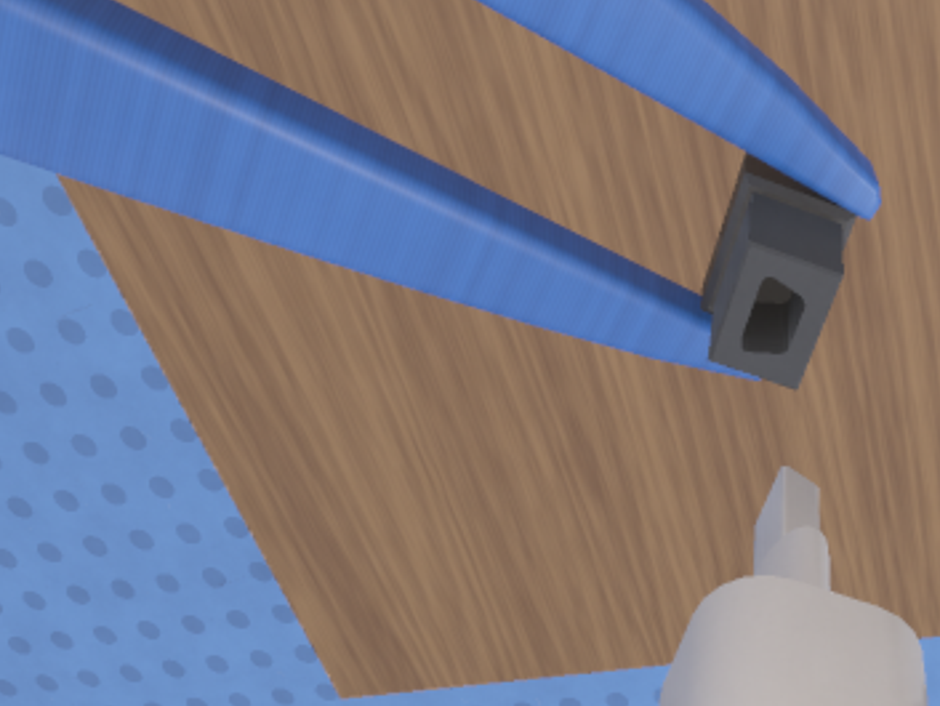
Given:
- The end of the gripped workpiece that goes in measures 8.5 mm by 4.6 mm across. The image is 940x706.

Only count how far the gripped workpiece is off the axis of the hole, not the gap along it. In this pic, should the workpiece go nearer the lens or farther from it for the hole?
Nearer
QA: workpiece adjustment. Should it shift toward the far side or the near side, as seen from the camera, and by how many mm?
Near side, 6.2 mm
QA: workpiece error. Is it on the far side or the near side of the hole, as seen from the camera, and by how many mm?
Far side, 6.2 mm
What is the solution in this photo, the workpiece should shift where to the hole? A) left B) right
A
